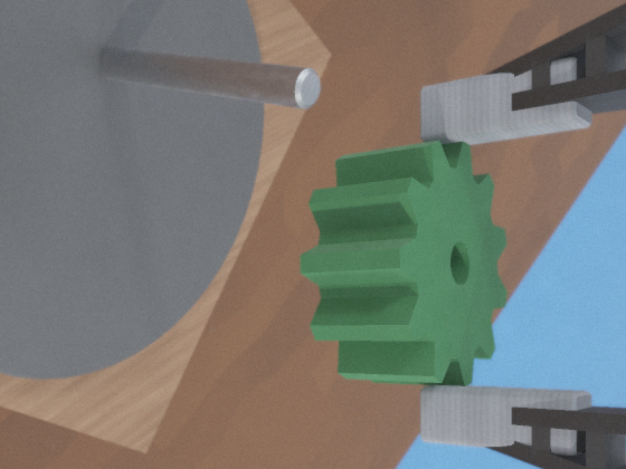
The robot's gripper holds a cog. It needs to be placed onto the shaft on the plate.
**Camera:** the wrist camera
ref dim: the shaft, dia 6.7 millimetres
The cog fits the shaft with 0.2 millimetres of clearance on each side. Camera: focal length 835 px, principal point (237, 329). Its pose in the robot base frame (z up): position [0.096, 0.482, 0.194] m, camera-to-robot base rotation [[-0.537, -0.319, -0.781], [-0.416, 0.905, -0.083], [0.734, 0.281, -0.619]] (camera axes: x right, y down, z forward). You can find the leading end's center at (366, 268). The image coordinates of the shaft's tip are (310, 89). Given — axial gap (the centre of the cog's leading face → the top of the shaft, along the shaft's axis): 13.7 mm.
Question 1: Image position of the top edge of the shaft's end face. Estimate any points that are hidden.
(314, 73)
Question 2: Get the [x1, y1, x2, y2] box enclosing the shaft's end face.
[300, 73, 320, 105]
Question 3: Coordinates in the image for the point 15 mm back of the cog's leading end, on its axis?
(447, 264)
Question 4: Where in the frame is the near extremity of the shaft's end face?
(301, 86)
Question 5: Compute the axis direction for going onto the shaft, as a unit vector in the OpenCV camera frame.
[-0.73, -0.28, 0.62]
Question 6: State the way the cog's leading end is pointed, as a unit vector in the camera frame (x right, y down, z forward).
[-0.77, 0.00, 0.64]
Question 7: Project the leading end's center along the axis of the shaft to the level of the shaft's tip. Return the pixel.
(304, 251)
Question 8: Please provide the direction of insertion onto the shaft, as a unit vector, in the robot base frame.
[0.00, 0.00, -1.00]
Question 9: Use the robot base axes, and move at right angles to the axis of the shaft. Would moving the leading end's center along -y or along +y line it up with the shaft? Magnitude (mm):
-y, 23 mm
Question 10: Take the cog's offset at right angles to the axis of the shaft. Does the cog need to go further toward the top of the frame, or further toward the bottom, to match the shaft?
Further toward the top
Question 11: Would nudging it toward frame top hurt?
No
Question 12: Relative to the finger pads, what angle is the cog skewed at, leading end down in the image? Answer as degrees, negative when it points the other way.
0
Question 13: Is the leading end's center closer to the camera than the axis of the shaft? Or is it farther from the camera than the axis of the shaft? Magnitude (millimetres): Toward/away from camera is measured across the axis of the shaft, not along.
farther, 8 mm
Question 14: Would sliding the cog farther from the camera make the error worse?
Yes
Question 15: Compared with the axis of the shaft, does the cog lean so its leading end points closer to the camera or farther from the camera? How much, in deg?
closer, 1 deg
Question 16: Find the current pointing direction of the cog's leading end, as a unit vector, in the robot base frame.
[-0.08, 0.27, -0.96]
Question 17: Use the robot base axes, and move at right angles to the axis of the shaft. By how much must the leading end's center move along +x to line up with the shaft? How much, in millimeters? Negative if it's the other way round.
17
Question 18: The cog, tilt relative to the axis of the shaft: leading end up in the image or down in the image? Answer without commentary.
down
